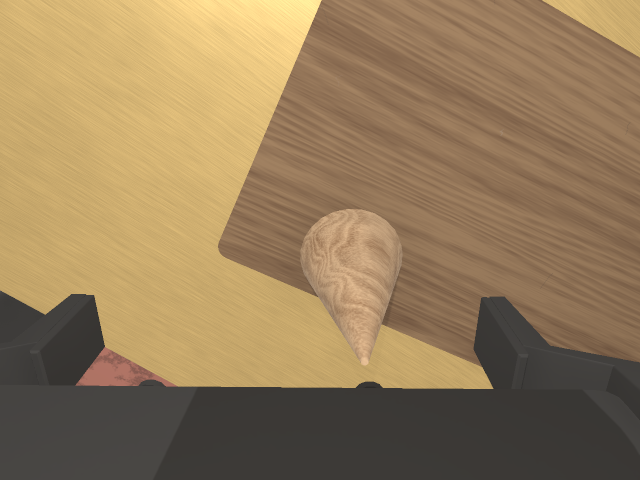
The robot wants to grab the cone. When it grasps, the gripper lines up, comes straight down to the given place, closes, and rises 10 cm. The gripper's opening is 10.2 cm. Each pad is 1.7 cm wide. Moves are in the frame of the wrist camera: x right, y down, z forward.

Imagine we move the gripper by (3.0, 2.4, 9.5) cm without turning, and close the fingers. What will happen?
It's held firmly, and lifts cleanly.

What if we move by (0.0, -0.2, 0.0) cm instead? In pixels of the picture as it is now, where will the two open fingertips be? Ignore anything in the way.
(100, 314) and (476, 316)

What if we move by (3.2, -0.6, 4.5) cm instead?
(243, 283) and (520, 285)

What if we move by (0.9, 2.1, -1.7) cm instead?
(103, 421) and (538, 425)

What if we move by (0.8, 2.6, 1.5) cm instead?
(149, 397) and (485, 400)

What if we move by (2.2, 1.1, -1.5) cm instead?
(161, 377) and (589, 380)

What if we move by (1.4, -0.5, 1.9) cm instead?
(174, 294) and (499, 296)

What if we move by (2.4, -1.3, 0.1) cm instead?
(190, 273) and (564, 275)

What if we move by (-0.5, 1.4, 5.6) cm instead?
(155, 332) and (413, 334)
